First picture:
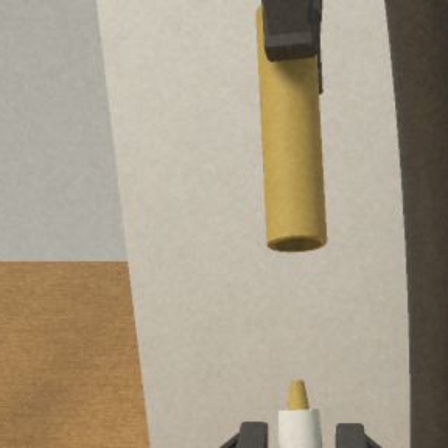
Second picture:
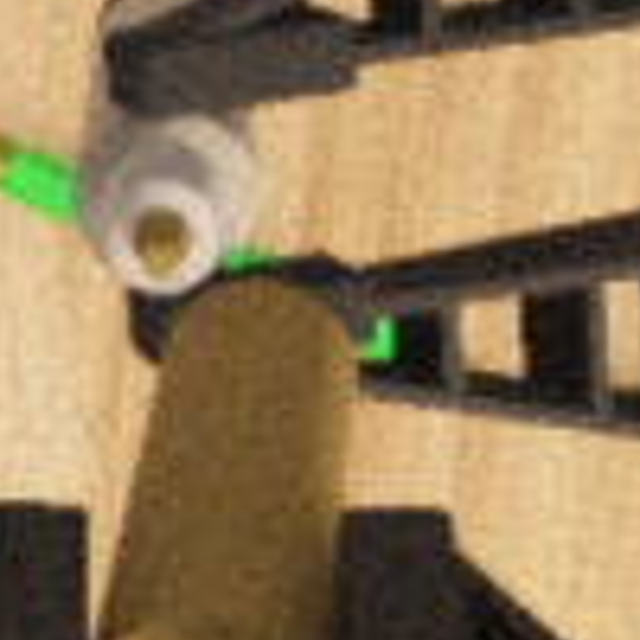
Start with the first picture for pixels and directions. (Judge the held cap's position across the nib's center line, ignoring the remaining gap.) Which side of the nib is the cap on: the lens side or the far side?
the lens side
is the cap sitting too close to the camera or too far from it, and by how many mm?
too close to the camera, 7.3 mm
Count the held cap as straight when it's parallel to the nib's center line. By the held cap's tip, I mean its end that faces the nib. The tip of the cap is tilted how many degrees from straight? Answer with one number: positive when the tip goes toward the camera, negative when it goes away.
+4°
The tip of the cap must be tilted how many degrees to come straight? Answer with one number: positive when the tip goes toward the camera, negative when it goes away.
-4°
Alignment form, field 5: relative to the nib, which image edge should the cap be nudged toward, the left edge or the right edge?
Left edge
